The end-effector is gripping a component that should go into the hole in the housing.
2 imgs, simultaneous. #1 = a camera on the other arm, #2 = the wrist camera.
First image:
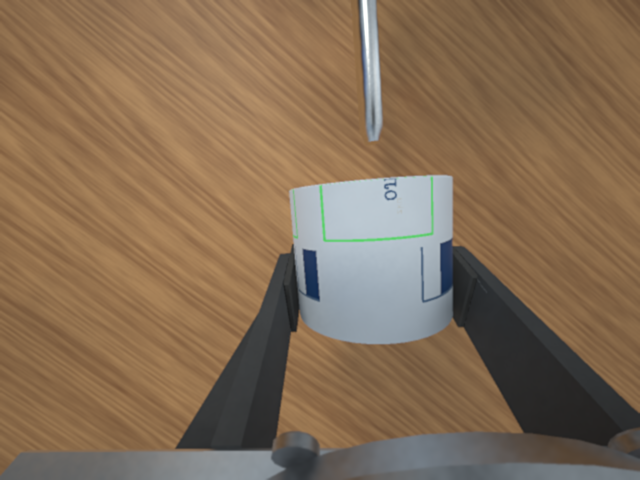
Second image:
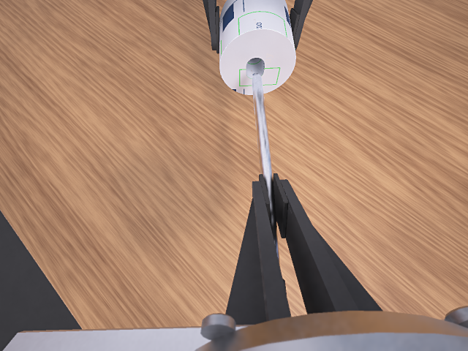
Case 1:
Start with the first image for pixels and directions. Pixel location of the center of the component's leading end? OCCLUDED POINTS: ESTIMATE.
[372, 143]
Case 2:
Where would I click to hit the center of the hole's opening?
[369, 185]
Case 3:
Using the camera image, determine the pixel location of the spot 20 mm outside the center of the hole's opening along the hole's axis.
[366, 119]
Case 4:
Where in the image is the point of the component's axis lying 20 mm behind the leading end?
[367, 70]
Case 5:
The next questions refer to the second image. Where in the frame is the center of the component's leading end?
[256, 77]
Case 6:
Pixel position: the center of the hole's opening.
[255, 69]
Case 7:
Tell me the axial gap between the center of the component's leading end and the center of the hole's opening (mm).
12.0
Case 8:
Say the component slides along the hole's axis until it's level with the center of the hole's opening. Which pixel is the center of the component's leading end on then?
[255, 62]
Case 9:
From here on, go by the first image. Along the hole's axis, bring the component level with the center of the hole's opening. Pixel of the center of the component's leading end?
[373, 183]
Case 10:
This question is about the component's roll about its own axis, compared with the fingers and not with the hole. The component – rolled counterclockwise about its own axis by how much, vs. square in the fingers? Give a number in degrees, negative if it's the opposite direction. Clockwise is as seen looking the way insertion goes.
0.0
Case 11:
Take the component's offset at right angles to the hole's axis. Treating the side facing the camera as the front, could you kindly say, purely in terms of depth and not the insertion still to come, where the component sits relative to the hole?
In front of it
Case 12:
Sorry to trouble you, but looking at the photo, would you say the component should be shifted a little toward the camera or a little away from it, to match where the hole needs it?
away
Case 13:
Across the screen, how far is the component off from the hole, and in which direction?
1.4 mm to the right
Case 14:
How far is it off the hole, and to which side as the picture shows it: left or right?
1.4 mm to the right
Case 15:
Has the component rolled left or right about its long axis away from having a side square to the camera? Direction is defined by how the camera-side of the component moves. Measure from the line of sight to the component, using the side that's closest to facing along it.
right
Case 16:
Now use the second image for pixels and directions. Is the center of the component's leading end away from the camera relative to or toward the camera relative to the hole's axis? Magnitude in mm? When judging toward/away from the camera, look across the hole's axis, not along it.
4.8 mm toward
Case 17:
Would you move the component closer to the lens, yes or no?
No
